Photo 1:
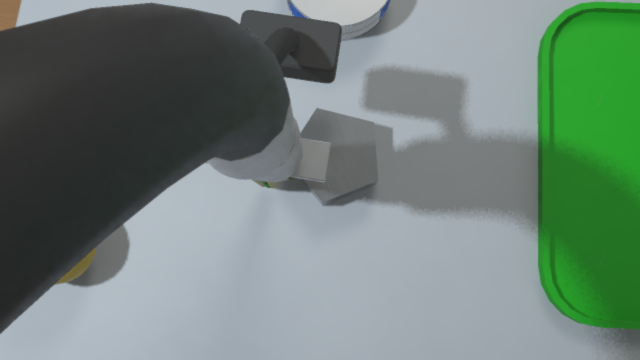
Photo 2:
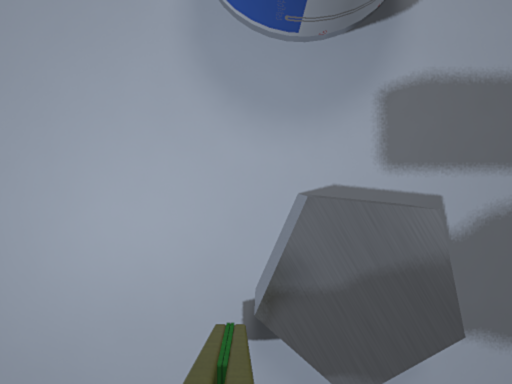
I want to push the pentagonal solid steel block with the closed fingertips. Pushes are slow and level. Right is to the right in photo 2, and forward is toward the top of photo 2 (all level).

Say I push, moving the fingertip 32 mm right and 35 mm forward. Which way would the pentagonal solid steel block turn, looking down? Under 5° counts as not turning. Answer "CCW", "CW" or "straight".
CW

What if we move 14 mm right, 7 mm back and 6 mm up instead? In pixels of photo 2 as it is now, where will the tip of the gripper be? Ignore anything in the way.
(269, 374)

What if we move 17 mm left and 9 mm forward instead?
(185, 320)
